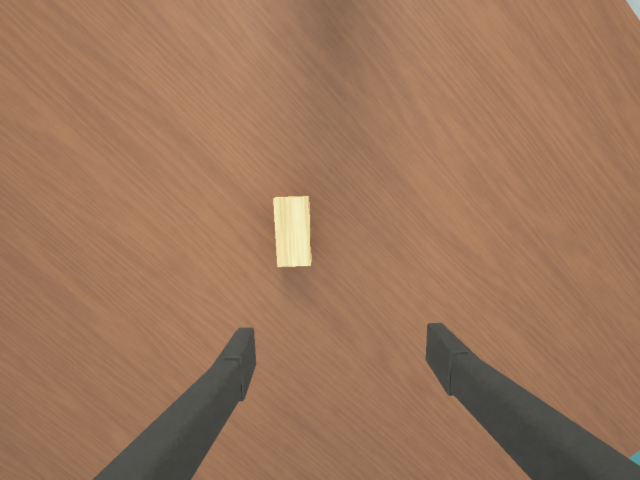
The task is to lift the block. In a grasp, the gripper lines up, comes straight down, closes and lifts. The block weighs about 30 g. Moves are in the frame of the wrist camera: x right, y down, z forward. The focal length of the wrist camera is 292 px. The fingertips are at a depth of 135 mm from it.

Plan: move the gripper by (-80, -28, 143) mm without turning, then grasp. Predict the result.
A finger hits the block on the way in.
